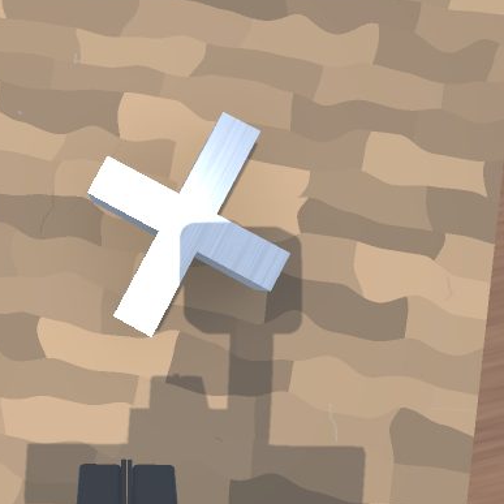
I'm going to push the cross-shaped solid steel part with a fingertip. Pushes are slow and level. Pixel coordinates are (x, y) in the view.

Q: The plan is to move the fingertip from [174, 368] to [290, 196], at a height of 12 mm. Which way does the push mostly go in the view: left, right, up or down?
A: up

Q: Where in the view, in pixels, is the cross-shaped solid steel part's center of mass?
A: [184, 225]

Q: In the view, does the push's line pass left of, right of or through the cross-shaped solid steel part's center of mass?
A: Right of it

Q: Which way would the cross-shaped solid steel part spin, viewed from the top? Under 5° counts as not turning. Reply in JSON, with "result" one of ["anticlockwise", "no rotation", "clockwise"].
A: {"result": "anticlockwise"}
